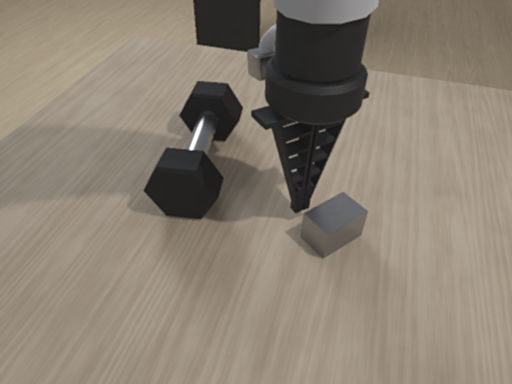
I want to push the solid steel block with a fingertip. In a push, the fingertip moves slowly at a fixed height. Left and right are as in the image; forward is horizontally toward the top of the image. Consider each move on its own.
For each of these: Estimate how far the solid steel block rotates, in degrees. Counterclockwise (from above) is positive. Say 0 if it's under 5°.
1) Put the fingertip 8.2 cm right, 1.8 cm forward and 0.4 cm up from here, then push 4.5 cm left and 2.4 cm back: 16
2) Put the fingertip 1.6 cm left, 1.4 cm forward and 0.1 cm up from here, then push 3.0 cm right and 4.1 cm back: 8
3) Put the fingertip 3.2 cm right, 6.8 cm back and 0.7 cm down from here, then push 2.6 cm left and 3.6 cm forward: -46
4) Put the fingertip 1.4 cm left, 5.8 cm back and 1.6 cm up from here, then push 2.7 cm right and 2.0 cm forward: 0
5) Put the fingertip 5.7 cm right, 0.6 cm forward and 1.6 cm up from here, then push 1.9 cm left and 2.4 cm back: 0
